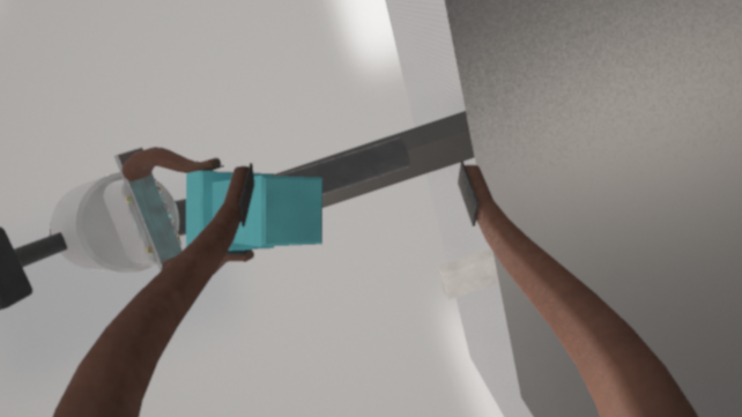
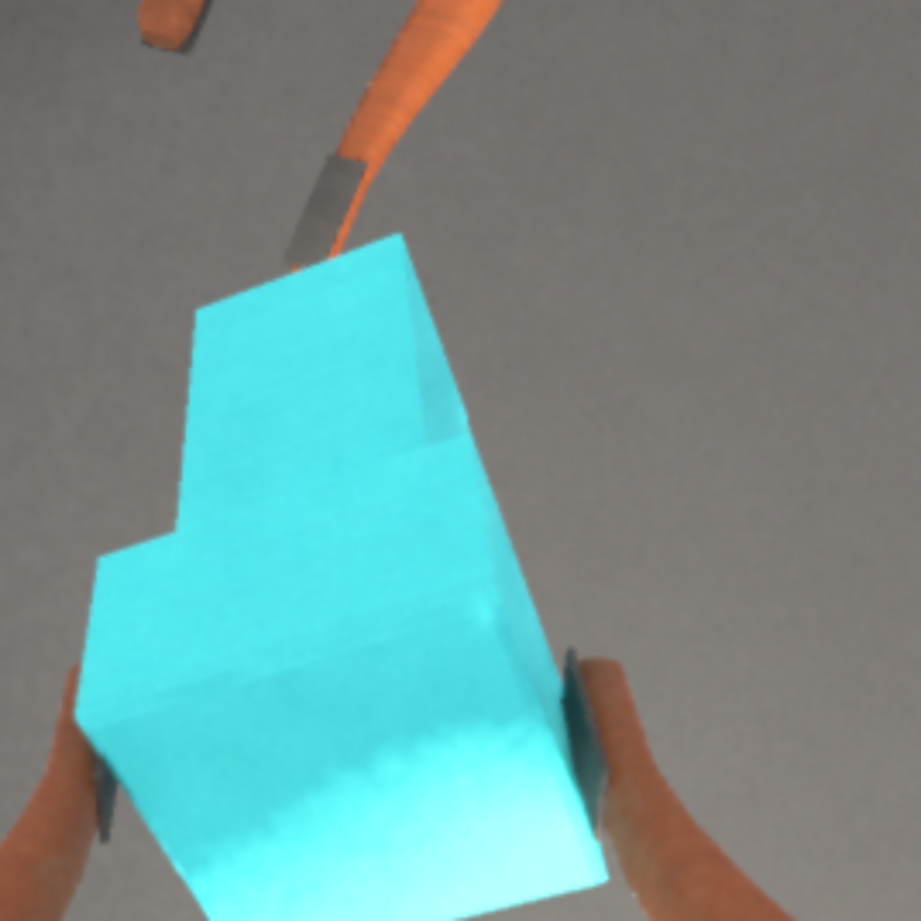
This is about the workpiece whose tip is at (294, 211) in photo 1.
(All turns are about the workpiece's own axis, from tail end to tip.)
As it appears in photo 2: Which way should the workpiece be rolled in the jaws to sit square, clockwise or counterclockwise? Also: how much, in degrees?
21° clockwise
